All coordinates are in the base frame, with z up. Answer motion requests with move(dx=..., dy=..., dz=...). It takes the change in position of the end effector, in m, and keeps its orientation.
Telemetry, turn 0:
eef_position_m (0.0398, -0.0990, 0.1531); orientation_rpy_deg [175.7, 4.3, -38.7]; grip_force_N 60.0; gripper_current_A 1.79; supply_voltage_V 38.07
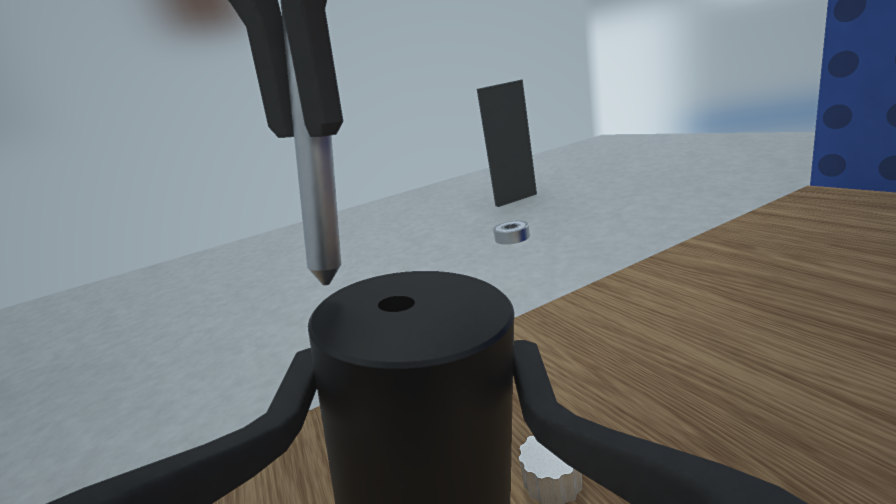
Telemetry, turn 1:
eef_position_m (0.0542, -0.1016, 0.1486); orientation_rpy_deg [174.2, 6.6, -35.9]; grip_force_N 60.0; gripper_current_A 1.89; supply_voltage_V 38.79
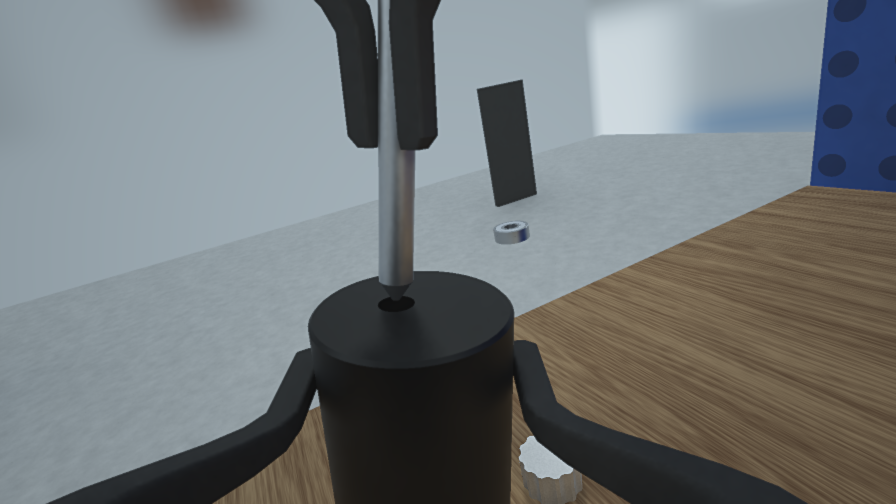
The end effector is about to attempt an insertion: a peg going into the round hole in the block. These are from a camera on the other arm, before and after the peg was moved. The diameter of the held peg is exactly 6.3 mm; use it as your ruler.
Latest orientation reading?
[174.2, 6.6, -35.9]
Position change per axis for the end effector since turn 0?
(0.0144, -0.0026, -0.0045)
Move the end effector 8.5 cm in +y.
move(dx=0.0000, dy=0.0850, dz=0.0000)
